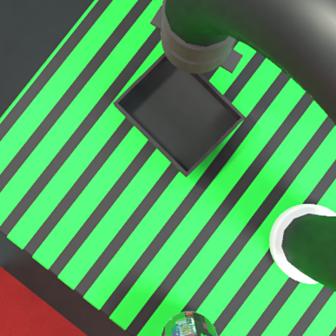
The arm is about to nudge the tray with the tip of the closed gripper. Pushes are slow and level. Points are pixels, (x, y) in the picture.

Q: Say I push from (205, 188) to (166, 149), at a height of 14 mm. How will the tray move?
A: It slides, and turns clockwise by about 25° (seen from above).
